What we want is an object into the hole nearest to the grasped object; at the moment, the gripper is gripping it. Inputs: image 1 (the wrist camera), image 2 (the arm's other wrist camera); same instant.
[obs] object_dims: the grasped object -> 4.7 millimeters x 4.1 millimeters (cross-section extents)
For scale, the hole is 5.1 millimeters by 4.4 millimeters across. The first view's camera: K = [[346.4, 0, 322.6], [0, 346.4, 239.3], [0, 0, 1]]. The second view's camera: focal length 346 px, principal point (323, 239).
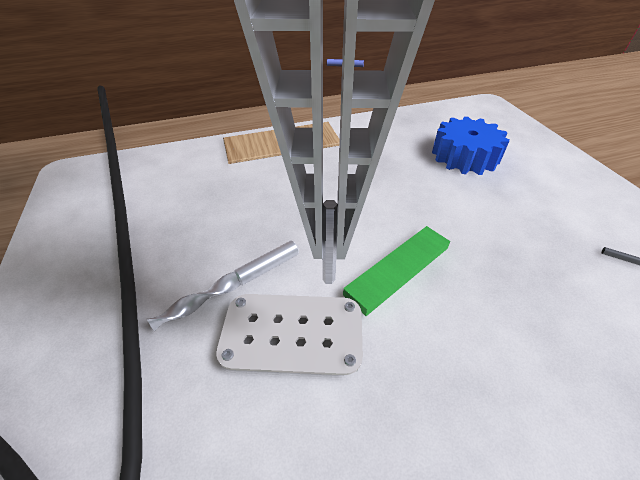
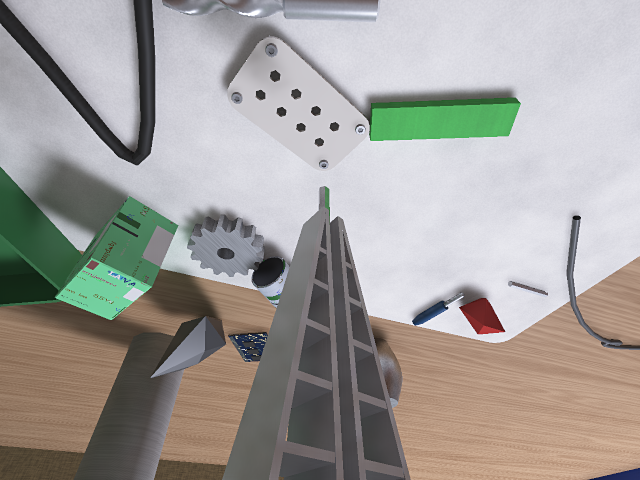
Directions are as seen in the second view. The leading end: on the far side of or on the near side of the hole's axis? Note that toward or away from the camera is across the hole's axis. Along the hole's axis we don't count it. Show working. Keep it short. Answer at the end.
The second view: leading end at (323, 190), hole at (319, 142)
The first view: leading end at (328, 279), hole at (327, 342)
Let g be the gap along the axis, d the offset away from the second view's camera, and s the offset to the right in the second view
s ≈ 2.2 mm
In the second view it looks 18.5 mm out along the axis: 0.49 g + 0.87 d - 0.01 s = 18.5
In the first view it looks 21.6 mm out along the axis: 0.45 g - 0.69 d + 0.57 s = 21.6
Solving: g = 41.8 mm, d = -2.2 mm
Final answer: near side
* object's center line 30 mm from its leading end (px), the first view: (329, 218)
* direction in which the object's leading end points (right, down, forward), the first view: [0.00, 0.69, 0.73]
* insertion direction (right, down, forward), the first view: [0.00, 0.69, 0.73]
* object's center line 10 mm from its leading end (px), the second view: (323, 205)
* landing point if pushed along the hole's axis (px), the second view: (323, 138)
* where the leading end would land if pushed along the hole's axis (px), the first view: (327, 336)
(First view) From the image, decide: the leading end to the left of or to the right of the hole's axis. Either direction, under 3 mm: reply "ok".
ok
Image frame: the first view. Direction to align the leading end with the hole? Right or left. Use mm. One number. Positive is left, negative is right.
+0.3
